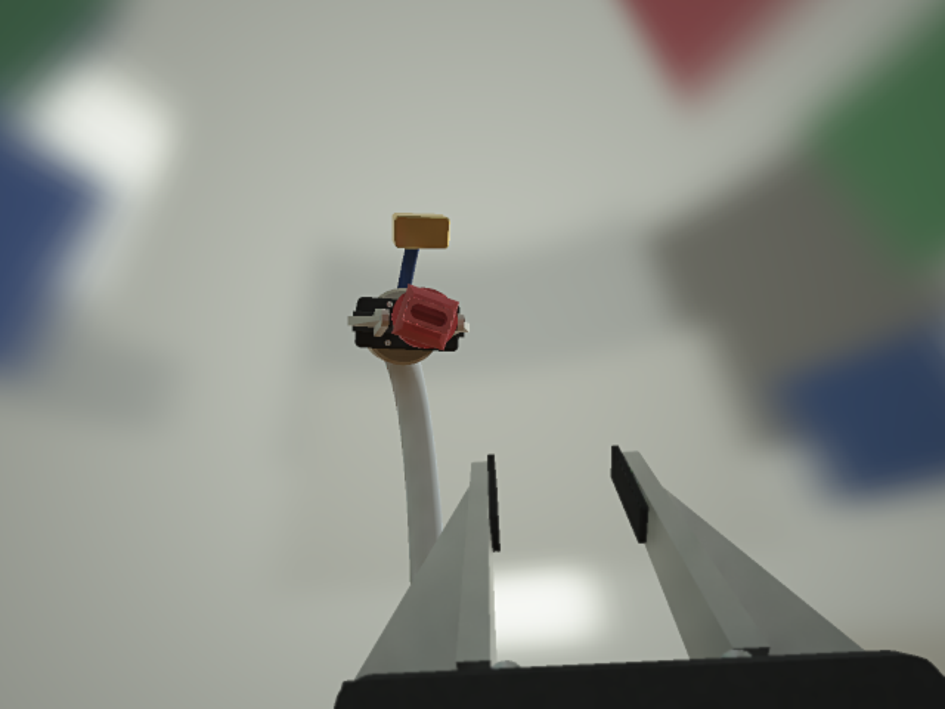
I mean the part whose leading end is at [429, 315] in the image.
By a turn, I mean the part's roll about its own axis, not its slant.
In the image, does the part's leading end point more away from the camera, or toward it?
toward

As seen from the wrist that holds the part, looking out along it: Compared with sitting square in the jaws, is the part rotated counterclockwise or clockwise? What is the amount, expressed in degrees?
counterclockwise, 16 degrees
